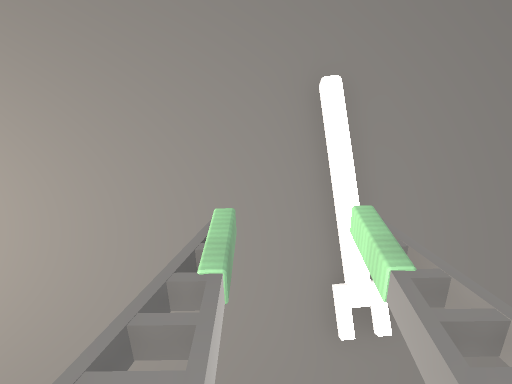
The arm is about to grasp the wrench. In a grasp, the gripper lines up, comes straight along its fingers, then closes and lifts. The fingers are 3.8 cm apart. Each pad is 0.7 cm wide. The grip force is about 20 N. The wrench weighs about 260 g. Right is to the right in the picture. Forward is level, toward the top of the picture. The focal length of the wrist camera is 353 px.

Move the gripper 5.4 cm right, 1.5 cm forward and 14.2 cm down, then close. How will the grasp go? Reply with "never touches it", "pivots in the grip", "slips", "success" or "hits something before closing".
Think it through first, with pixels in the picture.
Open fingertips: (324, 208) and (376, 207)
Their height above the table: 0.6 cm
Way in: clear.
The fingers overlap it by 0.6 cm from their tips.
Width at the pads: 1.6 cm
Once gripped, the pads press on it about 5° from head-on.
Weight: about 260 g
Center of mass: (348, 213)
The pads can hold that.
Answer: success

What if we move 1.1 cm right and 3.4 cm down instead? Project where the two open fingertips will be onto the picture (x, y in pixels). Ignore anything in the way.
(268, 224) and (357, 223)

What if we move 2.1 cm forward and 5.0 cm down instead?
(244, 183) and (323, 181)
